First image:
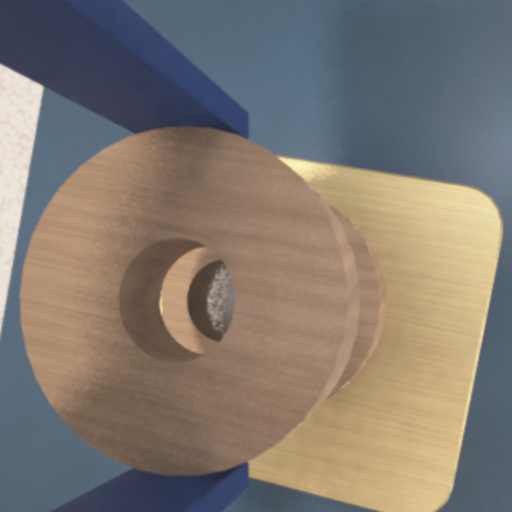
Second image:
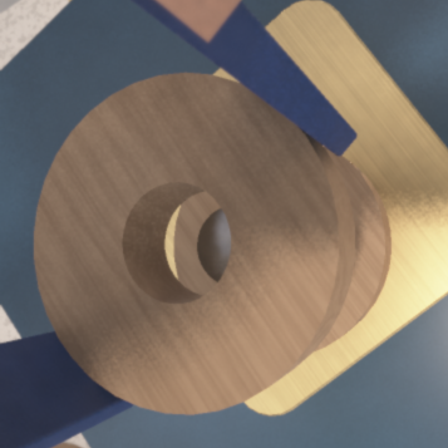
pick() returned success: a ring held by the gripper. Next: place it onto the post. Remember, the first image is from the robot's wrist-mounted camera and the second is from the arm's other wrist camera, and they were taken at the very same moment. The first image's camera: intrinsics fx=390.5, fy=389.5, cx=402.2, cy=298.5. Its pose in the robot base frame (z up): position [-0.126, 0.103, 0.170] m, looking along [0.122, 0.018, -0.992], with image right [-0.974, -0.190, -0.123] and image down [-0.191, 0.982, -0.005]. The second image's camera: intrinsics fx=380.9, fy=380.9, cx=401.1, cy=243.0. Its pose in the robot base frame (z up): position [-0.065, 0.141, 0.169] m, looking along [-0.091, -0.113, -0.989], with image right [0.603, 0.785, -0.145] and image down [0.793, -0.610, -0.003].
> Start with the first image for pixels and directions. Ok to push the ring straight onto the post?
Yes. It's lined up and straight, so slide it straight on.
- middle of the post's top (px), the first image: [225, 300]
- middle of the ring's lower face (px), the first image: [210, 300]
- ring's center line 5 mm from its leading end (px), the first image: [189, 300]
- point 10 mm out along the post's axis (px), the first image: [186, 300]
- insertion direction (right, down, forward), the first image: [0.12, 0.01, 0.99]
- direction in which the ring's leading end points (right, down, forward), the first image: [0.11, 0.01, 0.99]
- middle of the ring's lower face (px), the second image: [212, 243]
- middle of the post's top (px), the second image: [234, 246]
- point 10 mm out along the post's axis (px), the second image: [195, 246]
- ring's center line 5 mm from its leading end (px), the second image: [190, 243]
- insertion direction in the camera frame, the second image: [0.14, 0.00, 0.99]
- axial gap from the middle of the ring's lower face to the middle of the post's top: 5.3 mm
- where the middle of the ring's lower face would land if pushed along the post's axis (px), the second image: [231, 243]
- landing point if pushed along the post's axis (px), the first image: [229, 300]
